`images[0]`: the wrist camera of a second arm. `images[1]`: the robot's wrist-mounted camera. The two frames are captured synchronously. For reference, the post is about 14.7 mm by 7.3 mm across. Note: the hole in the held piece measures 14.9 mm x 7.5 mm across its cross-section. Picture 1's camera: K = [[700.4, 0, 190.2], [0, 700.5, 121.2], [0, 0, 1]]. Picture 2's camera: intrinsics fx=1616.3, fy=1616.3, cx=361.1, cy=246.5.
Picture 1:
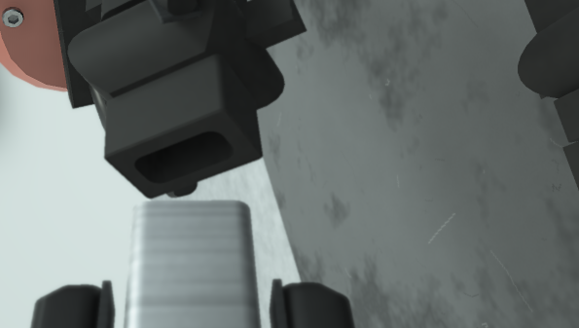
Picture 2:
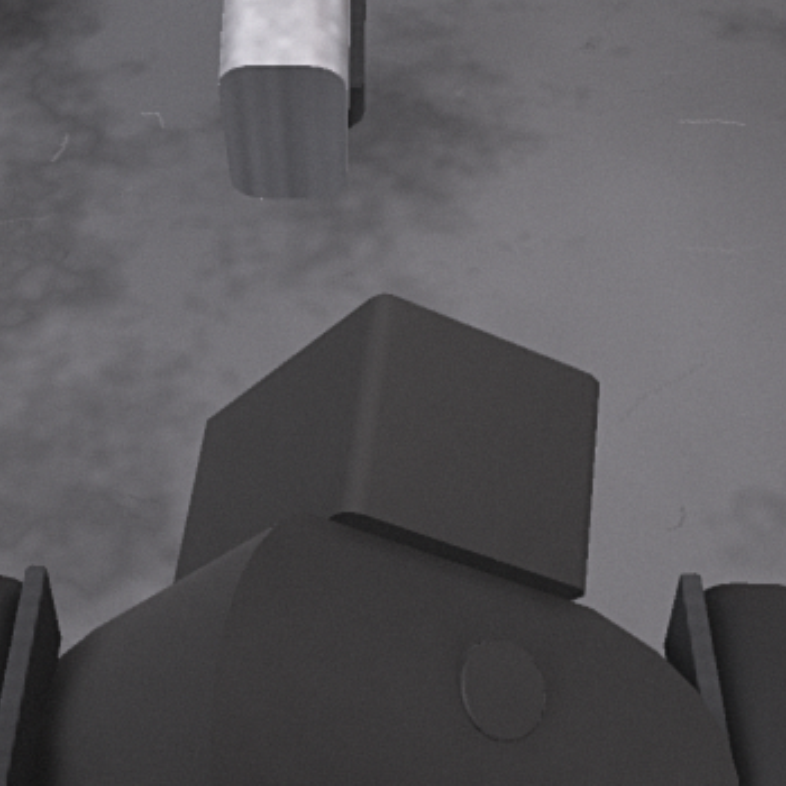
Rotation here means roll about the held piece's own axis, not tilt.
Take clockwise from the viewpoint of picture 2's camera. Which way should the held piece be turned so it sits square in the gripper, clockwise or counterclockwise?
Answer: counterclockwise
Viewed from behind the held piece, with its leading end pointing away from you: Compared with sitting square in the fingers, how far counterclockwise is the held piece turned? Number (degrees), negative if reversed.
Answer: -29.2
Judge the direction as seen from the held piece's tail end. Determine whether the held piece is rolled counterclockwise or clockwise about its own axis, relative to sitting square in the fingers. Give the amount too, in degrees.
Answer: 29.2° clockwise
